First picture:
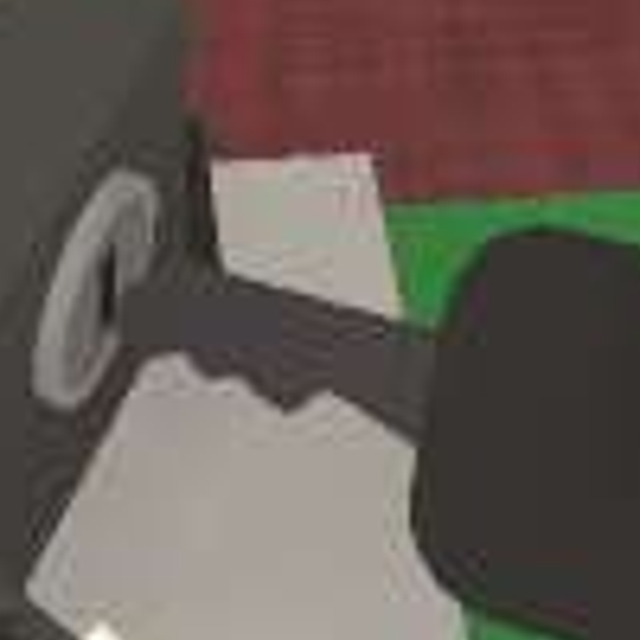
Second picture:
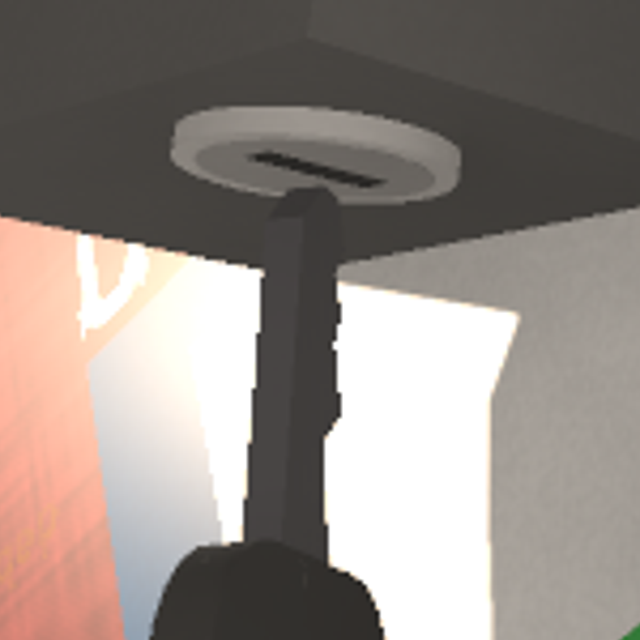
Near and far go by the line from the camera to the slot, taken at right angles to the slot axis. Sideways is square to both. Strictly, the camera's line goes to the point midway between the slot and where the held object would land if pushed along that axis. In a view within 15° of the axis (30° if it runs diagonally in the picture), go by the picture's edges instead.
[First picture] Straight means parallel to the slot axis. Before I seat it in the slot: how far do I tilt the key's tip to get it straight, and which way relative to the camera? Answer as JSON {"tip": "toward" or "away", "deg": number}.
{"tip": "away", "deg": 4}
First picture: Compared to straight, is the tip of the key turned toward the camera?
Yes
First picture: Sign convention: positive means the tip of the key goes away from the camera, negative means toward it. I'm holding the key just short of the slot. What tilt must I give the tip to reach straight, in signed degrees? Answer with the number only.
4
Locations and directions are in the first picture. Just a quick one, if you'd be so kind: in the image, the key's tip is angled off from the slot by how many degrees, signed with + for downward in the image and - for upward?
+6°
